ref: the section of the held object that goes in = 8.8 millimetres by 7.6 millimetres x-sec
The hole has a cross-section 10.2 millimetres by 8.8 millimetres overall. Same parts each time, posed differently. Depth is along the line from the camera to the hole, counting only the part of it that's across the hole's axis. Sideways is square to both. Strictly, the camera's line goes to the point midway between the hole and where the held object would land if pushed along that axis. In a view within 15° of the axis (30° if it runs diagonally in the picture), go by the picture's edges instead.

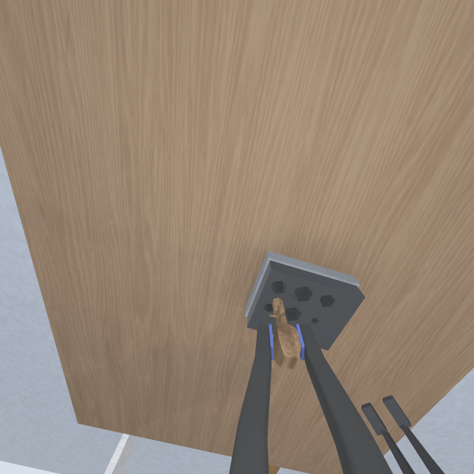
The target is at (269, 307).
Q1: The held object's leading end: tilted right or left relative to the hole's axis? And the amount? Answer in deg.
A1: 2° left
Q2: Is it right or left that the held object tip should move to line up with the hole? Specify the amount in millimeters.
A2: 7.2 mm left
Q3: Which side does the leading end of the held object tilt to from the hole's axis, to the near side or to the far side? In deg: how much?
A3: 1° to the near side
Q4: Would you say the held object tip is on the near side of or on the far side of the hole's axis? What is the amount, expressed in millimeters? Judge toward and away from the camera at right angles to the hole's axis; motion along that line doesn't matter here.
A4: 15.0 mm to the near side
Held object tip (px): (277, 301)
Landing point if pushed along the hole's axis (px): (276, 293)

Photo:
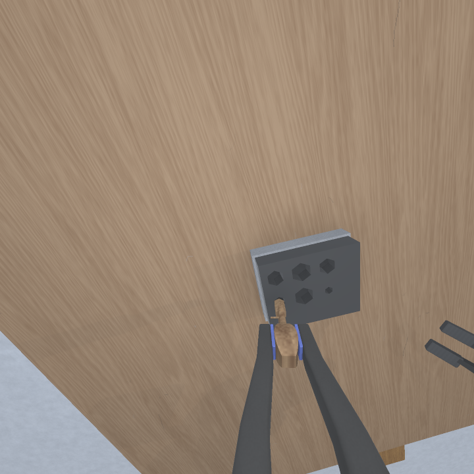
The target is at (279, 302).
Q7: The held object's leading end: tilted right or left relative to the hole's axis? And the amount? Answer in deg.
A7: 9° right
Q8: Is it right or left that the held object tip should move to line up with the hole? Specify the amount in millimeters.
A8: 0.7 mm right
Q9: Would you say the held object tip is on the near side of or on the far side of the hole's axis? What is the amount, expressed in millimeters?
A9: 3.3 mm to the near side
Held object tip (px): (279, 302)
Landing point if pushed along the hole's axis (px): (277, 299)

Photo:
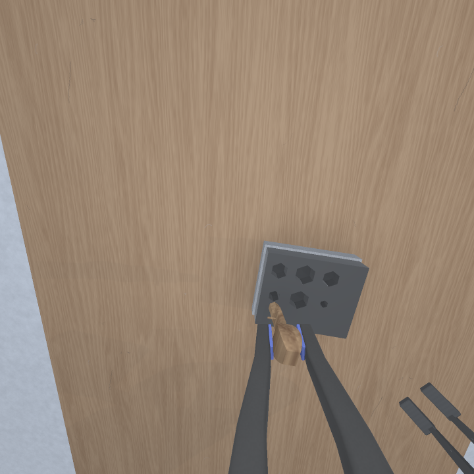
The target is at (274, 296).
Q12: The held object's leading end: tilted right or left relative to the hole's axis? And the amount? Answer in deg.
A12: 5° left
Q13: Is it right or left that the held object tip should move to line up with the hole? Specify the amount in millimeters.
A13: 2.2 mm right
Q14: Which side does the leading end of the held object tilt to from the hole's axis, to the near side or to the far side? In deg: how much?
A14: 2° to the near side
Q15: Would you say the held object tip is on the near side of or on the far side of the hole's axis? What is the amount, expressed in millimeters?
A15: 4.0 mm to the far side
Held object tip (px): (273, 306)
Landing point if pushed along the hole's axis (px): (272, 300)

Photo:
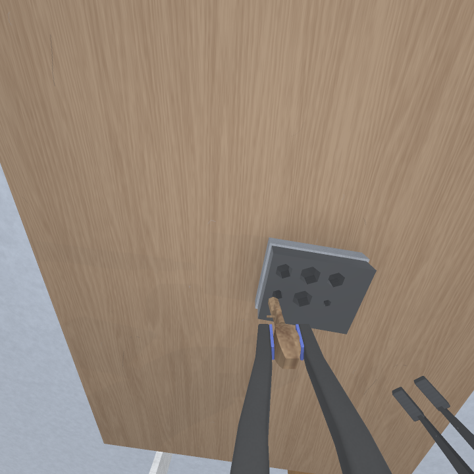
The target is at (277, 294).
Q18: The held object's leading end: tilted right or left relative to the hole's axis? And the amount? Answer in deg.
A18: 7° left
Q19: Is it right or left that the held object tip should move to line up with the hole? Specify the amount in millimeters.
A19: 4.8 mm right
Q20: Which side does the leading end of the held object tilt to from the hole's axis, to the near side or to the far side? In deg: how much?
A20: 6° to the near side
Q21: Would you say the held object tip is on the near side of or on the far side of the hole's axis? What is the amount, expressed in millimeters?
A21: 2.7 mm to the near side
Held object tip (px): (272, 300)
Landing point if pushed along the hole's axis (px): (271, 292)

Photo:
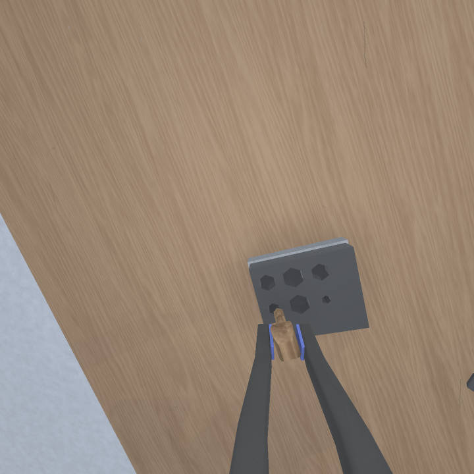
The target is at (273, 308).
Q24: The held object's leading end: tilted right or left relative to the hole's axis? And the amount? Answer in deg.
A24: 3° left
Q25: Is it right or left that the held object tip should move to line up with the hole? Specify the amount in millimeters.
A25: 3.6 mm left
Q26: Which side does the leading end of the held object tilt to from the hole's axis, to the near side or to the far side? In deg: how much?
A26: 7° to the far side
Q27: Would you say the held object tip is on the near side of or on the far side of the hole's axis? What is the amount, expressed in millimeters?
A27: 2.3 mm to the far side
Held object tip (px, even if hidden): (278, 312)
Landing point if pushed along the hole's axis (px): (278, 311)

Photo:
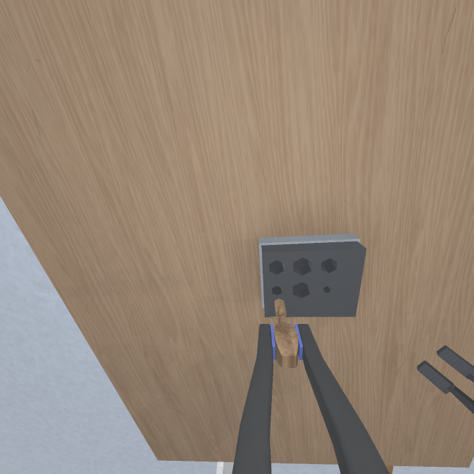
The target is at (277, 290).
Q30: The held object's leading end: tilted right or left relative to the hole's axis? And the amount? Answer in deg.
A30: 0°
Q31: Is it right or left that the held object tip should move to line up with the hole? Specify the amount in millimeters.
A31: 0.0 mm
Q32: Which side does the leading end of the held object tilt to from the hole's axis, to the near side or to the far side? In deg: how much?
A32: 0°
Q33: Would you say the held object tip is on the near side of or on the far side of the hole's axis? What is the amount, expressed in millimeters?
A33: 0.0 mm
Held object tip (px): (279, 302)
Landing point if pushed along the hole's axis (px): (277, 290)

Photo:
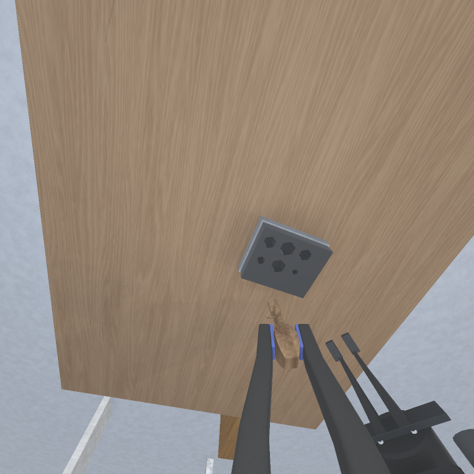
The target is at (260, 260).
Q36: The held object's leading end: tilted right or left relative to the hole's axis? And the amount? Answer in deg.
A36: 3° left
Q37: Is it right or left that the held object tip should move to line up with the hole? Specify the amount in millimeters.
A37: 2.5 mm left
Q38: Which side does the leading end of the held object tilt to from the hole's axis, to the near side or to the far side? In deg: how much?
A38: 2° to the near side
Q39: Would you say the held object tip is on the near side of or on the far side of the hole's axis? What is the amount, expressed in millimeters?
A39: 1.3 mm to the far side
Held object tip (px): (272, 301)
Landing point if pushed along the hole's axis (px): (263, 260)

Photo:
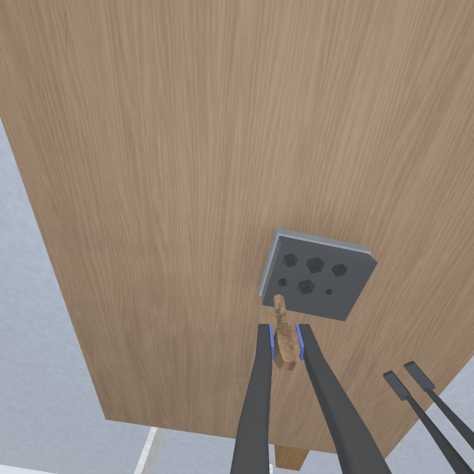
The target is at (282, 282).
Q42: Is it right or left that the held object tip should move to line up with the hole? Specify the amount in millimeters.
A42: 5.9 mm right
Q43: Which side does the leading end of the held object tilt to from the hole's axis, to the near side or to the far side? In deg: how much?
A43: 8° to the near side
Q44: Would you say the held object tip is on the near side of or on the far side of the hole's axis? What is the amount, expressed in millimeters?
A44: 2.5 mm to the near side
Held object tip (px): (278, 297)
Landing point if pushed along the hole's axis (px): (275, 281)
